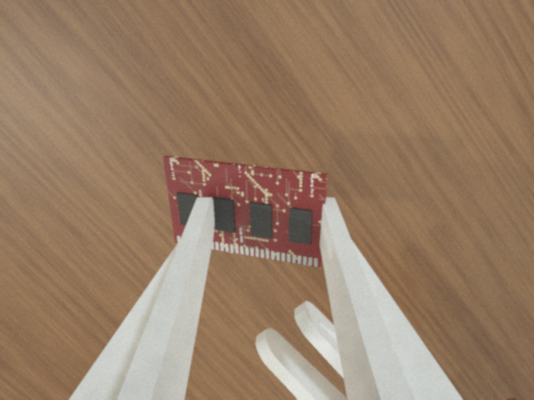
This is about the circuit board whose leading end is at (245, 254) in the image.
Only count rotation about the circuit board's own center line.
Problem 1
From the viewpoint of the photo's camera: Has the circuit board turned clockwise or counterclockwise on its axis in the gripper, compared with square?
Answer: clockwise
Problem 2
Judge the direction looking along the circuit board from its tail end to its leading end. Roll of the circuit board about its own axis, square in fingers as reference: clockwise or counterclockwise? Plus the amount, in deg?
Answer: clockwise, 17°
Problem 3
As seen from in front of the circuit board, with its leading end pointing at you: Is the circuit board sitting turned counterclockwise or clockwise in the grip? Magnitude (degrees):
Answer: counterclockwise, 17°
